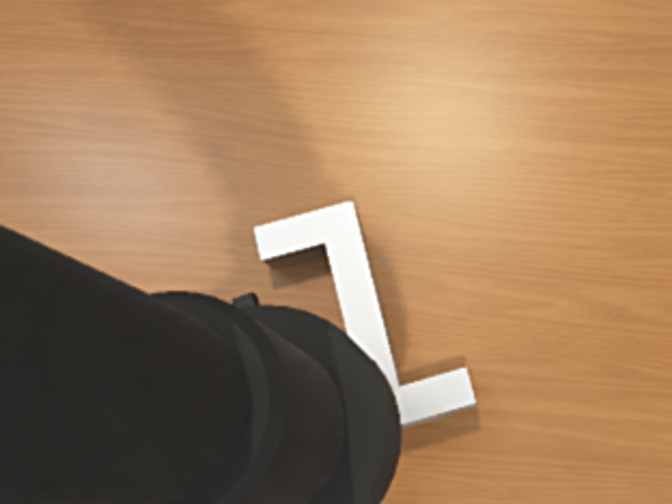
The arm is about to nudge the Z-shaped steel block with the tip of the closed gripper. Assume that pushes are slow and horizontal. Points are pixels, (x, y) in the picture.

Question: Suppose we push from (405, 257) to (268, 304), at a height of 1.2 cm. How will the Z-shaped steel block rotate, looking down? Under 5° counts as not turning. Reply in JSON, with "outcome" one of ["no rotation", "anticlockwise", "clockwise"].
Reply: {"outcome": "anticlockwise"}
